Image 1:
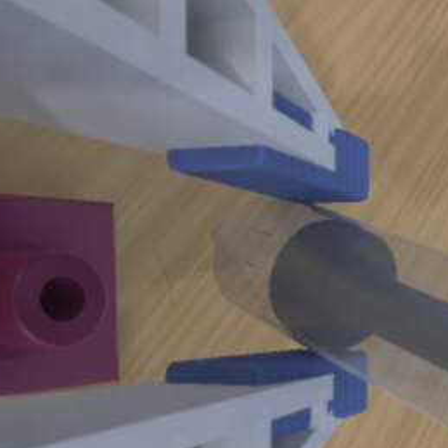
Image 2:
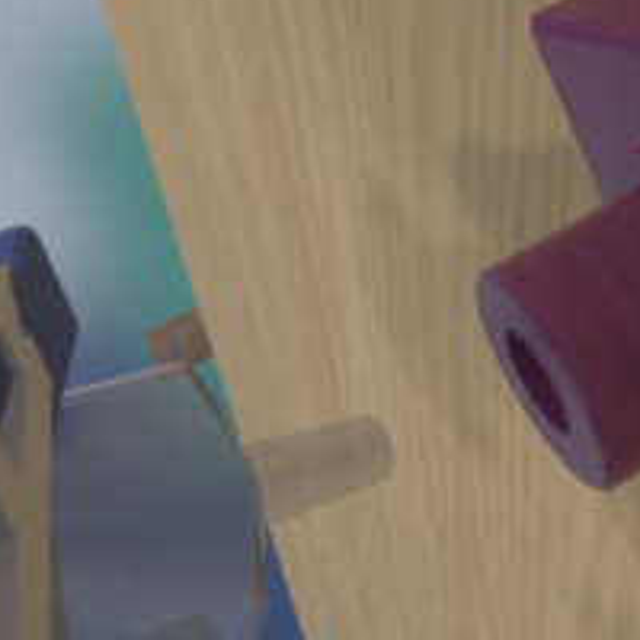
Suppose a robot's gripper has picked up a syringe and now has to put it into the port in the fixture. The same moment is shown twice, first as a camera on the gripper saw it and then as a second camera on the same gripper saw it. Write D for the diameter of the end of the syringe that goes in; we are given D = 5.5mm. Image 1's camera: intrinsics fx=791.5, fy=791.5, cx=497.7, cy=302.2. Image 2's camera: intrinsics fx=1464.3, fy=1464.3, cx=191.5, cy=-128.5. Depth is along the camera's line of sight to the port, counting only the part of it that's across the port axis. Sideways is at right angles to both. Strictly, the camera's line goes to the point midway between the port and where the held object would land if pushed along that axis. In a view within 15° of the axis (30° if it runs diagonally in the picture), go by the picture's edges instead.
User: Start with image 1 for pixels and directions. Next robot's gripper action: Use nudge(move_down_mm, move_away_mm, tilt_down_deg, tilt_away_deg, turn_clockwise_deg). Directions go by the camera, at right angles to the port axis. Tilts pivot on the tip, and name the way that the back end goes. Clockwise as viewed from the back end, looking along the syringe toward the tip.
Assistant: nudge(8.8, -22.9, -16, 12, 0)
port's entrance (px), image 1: x=62, y=299
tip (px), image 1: x=224, y=233
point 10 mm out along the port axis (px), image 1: x=108, y=298
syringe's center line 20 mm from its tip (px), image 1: x=296, y=266
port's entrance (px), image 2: x=536, y=381
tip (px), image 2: x=378, y=447
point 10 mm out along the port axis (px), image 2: x=385, y=466
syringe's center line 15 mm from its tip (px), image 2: x=187, y=506
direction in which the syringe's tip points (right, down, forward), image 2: [0.91, -0.12, 0.39]
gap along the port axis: 6 mm
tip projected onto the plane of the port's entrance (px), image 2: x=454, y=404
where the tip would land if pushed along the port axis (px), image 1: x=196, y=234
